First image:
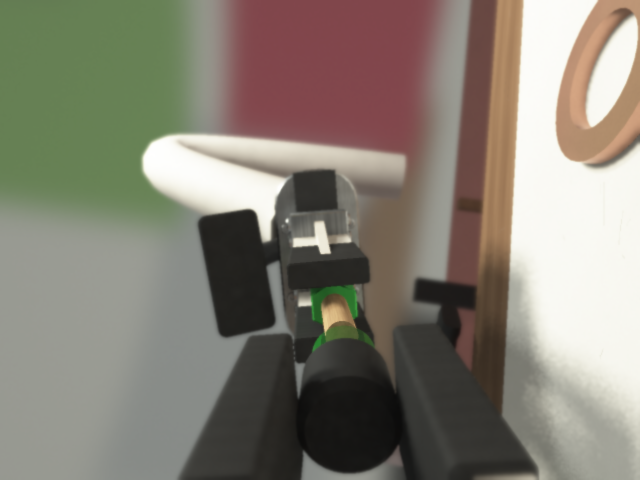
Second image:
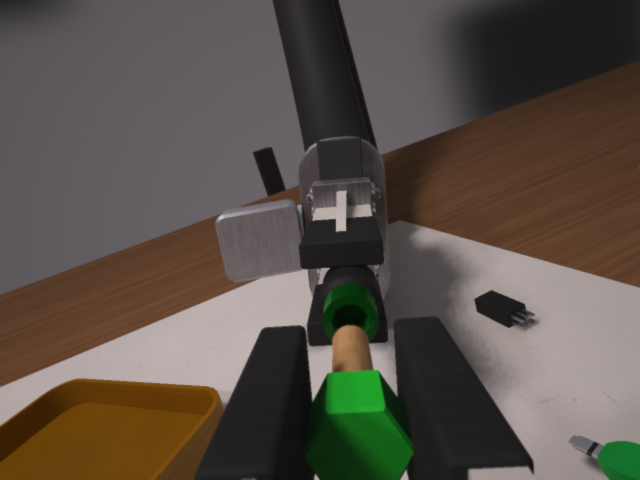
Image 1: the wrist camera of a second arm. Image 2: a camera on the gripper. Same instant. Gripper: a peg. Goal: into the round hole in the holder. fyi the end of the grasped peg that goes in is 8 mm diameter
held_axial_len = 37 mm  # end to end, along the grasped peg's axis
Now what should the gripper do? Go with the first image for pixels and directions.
Tilt the peg's back end 4° right, pivoting on its tip. Then push it straight in.
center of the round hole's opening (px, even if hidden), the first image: (343, 356)
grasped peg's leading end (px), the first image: (341, 336)
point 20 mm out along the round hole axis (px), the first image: (341, 323)
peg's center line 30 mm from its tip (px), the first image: (333, 302)
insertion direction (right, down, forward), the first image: [-0.02, 0.16, -0.99]
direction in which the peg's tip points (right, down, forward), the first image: [0.04, 0.13, -0.99]
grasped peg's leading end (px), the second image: (350, 342)
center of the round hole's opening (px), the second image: (350, 322)
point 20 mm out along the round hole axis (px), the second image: (351, 364)
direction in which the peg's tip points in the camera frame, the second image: [0.04, -0.18, 0.98]
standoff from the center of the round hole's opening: 10.7 mm
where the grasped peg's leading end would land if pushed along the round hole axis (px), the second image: (350, 321)
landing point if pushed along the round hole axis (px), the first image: (343, 355)
